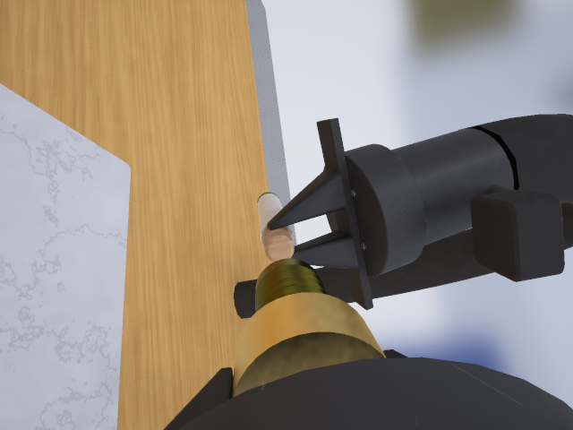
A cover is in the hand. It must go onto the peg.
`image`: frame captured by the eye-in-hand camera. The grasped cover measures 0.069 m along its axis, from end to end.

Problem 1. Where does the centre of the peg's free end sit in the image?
x=279, y=250

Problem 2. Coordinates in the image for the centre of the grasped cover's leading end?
x=288, y=289

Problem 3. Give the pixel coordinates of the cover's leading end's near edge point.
x=281, y=259

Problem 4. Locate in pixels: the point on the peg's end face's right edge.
x=290, y=247

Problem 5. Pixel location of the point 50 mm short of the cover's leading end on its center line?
x=305, y=360

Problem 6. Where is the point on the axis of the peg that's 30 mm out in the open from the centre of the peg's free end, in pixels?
x=284, y=270

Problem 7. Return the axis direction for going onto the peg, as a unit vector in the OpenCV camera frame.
[-0.08, -0.26, 0.96]

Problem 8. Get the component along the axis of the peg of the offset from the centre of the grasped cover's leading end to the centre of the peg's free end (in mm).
50.5 mm

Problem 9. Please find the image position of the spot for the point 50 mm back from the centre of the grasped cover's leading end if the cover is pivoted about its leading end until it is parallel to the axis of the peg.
x=304, y=360

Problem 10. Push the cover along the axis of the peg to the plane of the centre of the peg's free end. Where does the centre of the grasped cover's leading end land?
x=279, y=250

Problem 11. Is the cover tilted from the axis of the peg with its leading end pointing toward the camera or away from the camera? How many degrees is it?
Toward, 0.1°
